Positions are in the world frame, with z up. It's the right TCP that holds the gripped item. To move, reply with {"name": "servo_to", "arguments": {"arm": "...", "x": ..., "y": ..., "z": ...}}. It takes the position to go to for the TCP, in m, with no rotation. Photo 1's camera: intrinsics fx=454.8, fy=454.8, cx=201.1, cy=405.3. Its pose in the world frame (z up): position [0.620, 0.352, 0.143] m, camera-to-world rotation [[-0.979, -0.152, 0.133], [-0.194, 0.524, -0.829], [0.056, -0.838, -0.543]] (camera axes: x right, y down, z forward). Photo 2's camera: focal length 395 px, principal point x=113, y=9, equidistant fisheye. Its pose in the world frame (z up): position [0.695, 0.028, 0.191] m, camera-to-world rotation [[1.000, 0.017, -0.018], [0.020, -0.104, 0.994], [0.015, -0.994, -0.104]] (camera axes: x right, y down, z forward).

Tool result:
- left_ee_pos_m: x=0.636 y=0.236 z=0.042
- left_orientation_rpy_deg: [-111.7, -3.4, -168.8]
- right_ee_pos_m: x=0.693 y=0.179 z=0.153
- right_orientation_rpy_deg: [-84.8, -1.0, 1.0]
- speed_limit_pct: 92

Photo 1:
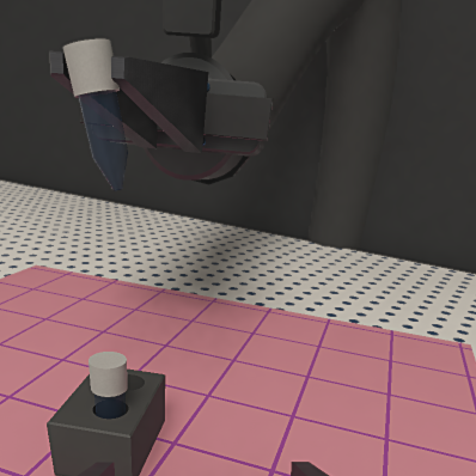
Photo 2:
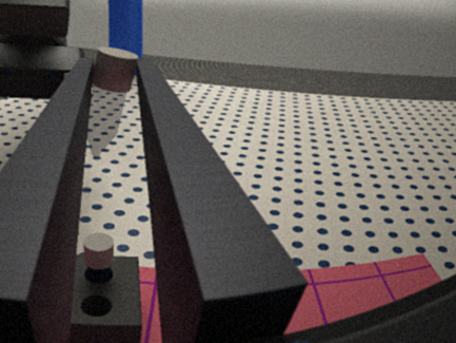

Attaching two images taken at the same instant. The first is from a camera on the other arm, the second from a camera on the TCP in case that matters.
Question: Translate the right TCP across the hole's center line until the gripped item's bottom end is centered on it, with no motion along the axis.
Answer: {"name": "servo_to", "arguments": {"arm": "right", "x": 0.693, "y": 0.174, "z": 0.153}}
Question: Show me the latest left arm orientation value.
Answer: [-111.7, -3.4, -168.8]
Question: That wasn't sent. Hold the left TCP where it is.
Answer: {"name": "servo_to", "arguments": {"arm": "left", "x": 0.636, "y": 0.236, "z": 0.042}}
